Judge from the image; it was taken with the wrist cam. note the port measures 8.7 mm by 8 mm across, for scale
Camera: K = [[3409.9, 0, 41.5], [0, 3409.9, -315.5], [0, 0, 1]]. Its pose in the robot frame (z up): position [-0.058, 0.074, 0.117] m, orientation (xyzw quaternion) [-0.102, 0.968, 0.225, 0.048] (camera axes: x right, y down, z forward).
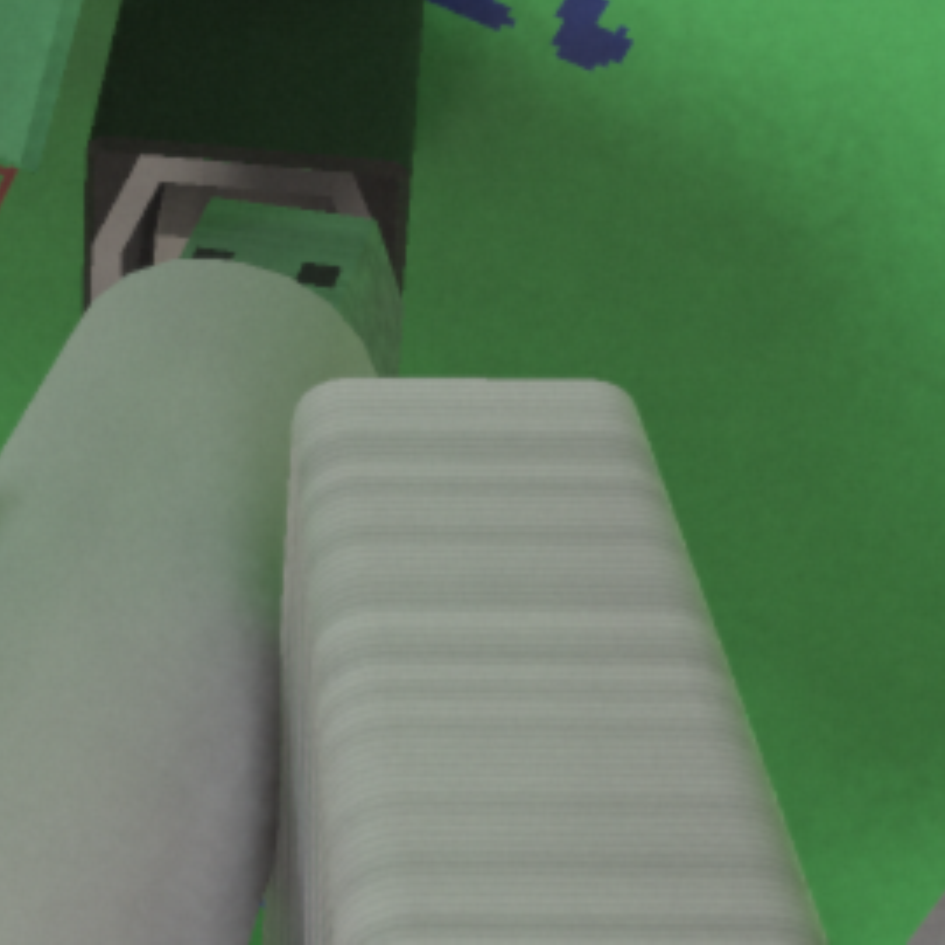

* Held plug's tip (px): [287, 305]
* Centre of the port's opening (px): [241, 281]
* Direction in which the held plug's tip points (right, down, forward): [0.24, -0.21, 0.95]
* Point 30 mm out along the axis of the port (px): [147, 907]
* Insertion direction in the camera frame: [0.14, -0.43, 0.89]
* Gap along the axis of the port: 5 mm
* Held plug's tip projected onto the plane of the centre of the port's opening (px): [297, 229]
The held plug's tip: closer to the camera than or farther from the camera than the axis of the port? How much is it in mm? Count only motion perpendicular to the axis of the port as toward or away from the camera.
3 mm closer
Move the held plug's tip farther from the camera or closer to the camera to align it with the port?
Farther
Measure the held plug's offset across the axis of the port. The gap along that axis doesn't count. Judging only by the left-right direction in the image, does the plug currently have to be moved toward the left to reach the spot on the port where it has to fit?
Yes
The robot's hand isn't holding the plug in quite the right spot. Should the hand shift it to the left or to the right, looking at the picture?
It should shift it to the left.
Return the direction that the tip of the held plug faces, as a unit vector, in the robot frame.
[-0.14, 0.20, -0.97]
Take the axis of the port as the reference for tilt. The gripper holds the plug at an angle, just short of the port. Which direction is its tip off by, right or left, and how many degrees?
Right, 7 degrees
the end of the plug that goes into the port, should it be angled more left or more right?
left
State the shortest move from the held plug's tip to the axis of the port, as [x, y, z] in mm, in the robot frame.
[1.5, 2.7, 0.0]
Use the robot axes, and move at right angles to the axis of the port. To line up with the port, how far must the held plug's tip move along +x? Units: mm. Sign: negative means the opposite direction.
1
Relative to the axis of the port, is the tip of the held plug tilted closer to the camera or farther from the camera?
Farther
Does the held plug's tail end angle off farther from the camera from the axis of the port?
No
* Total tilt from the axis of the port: 14°
